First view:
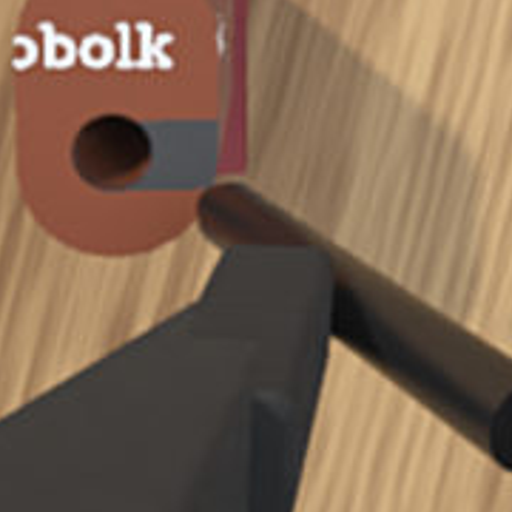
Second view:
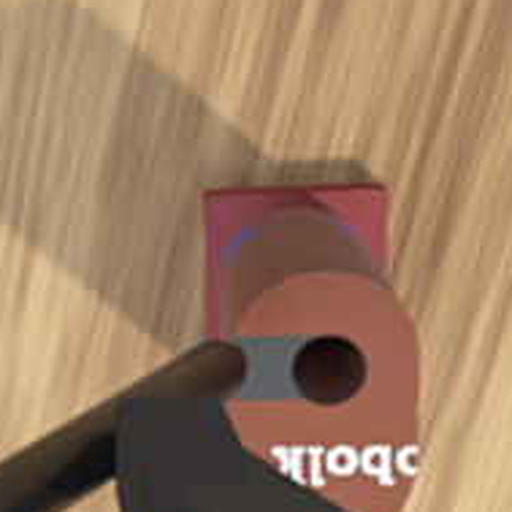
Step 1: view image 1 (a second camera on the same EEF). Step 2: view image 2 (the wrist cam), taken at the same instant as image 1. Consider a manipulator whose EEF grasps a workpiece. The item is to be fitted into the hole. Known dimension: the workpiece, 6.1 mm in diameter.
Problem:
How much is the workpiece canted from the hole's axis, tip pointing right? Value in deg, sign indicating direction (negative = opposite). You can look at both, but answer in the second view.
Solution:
+24
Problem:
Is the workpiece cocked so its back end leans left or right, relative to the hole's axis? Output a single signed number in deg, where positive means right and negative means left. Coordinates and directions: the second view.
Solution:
-24
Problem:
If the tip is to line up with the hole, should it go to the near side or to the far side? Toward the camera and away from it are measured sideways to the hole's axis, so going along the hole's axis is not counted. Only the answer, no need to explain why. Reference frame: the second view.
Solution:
Far side
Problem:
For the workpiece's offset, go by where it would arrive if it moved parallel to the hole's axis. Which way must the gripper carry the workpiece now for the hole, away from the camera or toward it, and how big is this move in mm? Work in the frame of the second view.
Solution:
Away from the camera, 6 mm.
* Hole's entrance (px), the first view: (112, 152)
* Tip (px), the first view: (213, 203)
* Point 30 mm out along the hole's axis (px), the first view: (64, 249)
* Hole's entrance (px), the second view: (328, 370)
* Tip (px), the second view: (231, 360)
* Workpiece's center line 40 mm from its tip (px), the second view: (24, 492)
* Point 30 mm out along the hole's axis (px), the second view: (367, 476)
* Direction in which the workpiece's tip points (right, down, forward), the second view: [0.54, -0.27, 0.80]
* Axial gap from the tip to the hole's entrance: 7 mm
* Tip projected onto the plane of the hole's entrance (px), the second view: (229, 341)
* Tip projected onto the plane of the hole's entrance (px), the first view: (217, 183)
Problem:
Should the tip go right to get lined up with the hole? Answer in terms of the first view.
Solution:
No
